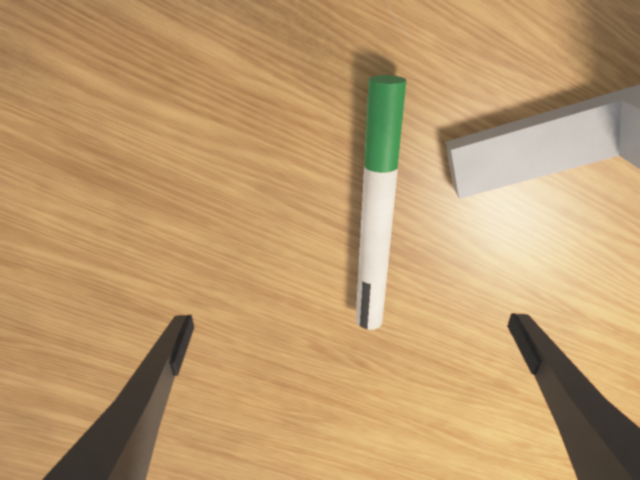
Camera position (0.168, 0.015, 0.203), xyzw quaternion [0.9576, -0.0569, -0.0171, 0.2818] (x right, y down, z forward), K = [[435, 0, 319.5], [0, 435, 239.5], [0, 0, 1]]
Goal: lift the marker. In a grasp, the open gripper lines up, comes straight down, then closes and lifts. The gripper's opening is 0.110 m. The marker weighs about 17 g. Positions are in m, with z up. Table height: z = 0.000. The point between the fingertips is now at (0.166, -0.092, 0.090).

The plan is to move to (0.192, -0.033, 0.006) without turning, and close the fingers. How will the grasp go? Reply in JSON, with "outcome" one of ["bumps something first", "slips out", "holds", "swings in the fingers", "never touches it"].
{"outcome": "holds"}

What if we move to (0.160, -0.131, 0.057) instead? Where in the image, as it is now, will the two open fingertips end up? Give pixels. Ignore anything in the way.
(223, 334) and (459, 333)

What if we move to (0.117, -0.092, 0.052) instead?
(103, 268) and (358, 267)
